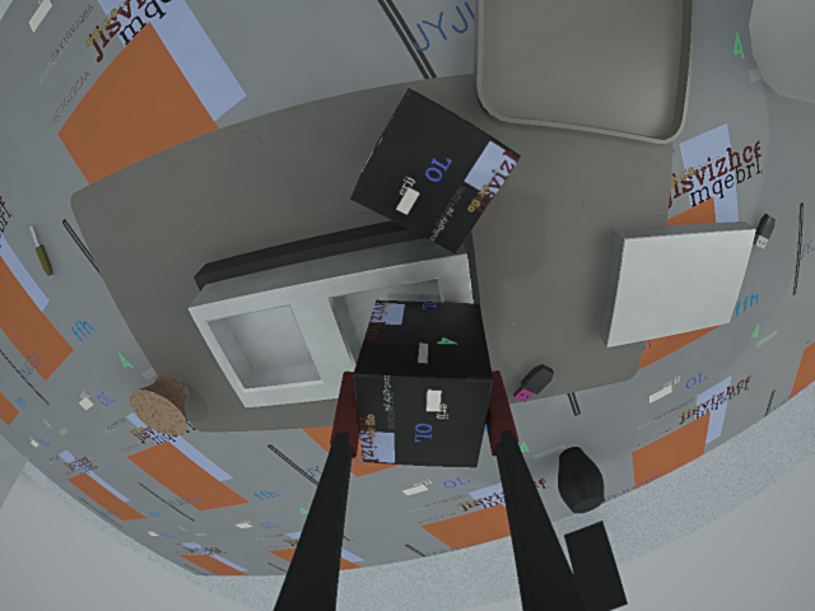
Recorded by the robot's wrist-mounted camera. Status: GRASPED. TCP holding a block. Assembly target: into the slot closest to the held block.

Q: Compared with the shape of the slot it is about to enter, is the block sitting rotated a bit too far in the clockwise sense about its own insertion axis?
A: Yes

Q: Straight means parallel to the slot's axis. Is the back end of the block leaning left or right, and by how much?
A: Left, 5°

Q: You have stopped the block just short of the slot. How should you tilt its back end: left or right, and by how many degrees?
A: Right, 5°

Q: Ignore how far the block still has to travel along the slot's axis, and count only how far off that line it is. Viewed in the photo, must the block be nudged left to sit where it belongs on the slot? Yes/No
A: Yes

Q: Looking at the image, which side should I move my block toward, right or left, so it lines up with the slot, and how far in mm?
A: Left, 16 mm

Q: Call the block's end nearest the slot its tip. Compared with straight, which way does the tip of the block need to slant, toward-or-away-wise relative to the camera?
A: Toward the camera

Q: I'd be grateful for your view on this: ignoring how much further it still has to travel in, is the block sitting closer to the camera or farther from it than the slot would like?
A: farther

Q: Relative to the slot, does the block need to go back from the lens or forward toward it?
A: Forward toward the lens, 2 mm.
